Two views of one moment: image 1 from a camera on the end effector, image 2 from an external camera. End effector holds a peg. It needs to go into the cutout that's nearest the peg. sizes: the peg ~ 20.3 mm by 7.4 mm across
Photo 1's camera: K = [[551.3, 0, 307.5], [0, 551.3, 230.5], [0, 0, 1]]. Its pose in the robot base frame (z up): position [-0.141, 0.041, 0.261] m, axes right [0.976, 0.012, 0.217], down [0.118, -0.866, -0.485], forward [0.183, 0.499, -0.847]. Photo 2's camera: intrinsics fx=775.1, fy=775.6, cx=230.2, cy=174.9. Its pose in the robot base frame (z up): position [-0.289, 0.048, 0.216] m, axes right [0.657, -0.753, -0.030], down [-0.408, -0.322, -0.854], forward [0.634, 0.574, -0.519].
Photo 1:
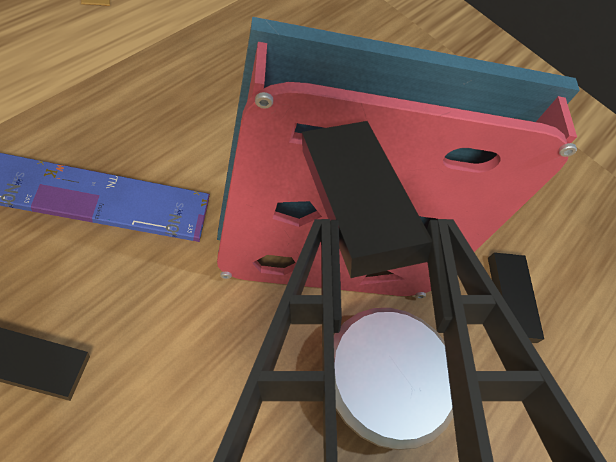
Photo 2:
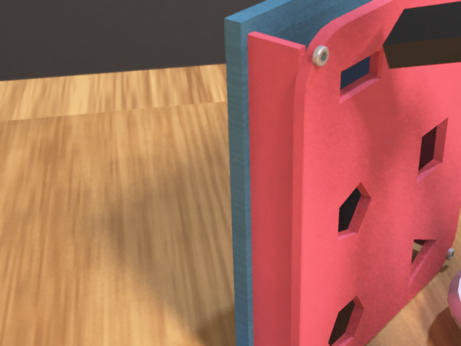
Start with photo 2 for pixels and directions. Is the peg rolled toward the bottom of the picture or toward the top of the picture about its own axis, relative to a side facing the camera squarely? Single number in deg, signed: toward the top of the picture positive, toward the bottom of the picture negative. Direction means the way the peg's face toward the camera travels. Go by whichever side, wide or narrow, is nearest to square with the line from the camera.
-28
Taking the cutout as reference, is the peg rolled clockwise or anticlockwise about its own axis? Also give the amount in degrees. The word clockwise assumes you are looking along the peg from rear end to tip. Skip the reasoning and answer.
Anticlockwise, 13°
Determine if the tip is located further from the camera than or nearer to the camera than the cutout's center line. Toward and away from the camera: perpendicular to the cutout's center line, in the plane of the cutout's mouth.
Nearer
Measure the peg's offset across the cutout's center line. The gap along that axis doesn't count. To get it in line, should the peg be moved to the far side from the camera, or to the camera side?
To the far side from the camera, 6.8 mm.
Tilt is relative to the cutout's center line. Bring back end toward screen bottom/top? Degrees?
Toward screen bottom, 19°
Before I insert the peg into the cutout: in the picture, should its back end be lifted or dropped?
Dropped
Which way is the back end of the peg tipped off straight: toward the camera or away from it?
The back end is tipped away from the camera.
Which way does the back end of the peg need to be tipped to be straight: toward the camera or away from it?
The back end needs to be tipped toward the camera.
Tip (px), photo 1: x=334, y=136
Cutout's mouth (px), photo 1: x=325, y=138
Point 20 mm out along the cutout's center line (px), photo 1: x=325, y=187
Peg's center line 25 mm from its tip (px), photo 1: x=359, y=190
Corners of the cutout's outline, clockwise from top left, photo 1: x=297, y=125, x=359, y=135, x=352, y=150, x=292, y=141
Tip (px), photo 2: x=396, y=38
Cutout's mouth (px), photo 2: x=362, y=74
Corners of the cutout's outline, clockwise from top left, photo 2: x=342, y=73, x=382, y=50, x=380, y=76, x=341, y=99
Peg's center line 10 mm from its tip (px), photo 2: x=431, y=34
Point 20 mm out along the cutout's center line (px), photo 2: x=422, y=92
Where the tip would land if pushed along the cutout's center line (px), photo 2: x=363, y=29
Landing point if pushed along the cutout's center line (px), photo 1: x=334, y=109
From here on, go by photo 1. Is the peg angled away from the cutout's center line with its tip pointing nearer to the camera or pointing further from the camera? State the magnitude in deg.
Further, 13°
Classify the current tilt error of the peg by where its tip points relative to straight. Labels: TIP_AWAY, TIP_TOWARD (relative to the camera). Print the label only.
TIP_AWAY
